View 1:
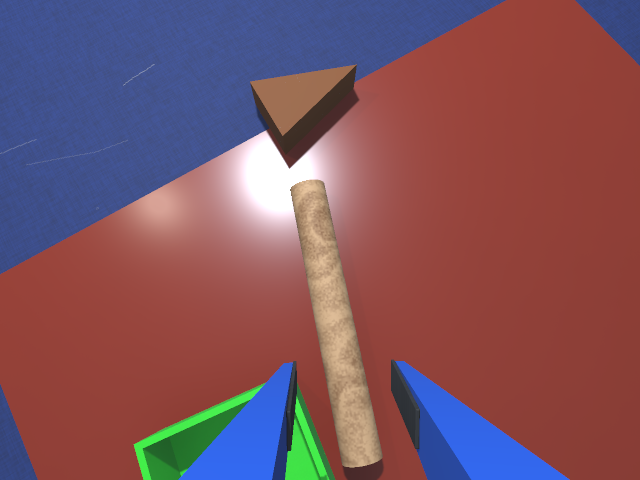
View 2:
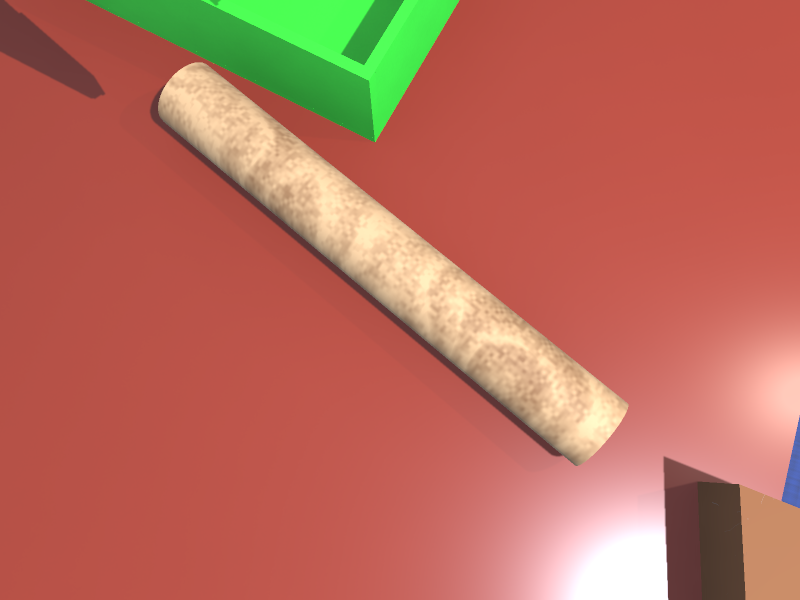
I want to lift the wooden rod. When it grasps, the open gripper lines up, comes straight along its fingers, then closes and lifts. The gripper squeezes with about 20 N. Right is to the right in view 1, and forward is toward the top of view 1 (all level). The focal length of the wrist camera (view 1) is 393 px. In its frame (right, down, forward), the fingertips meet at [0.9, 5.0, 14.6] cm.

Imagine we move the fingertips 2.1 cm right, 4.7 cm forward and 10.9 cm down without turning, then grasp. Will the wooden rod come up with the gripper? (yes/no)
no
